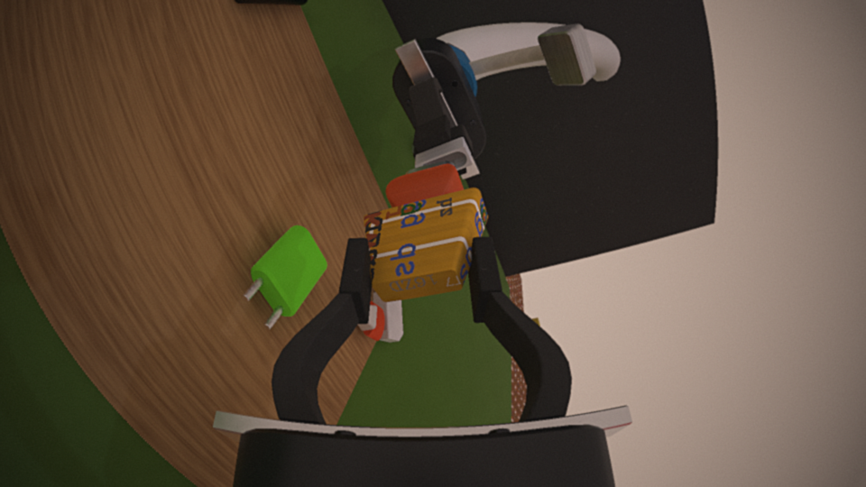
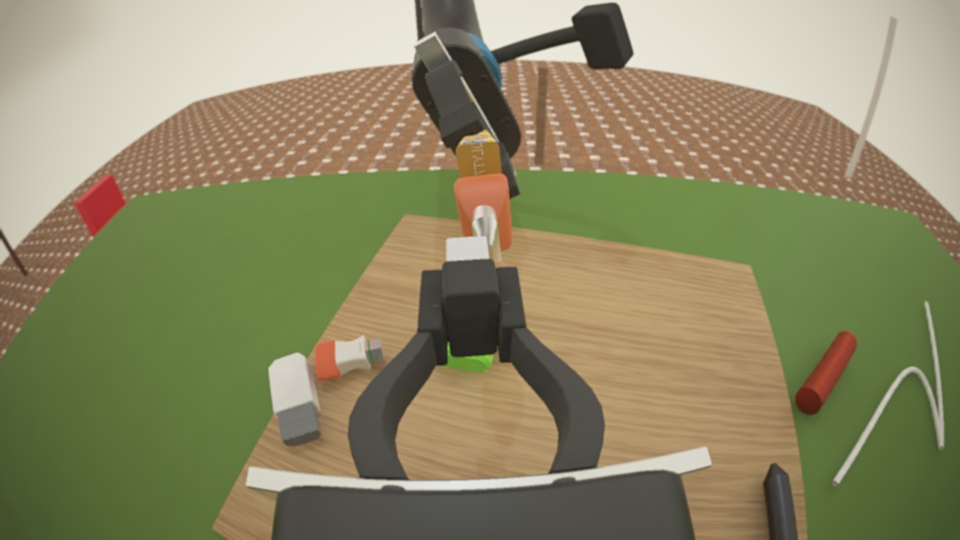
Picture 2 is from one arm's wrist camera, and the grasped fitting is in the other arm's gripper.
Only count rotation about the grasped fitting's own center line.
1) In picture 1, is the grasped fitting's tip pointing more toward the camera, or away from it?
Away
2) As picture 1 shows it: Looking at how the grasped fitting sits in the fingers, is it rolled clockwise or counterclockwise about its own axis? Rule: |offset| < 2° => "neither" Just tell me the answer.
Counterclockwise
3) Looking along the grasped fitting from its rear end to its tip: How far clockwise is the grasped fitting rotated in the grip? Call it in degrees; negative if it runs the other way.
-20
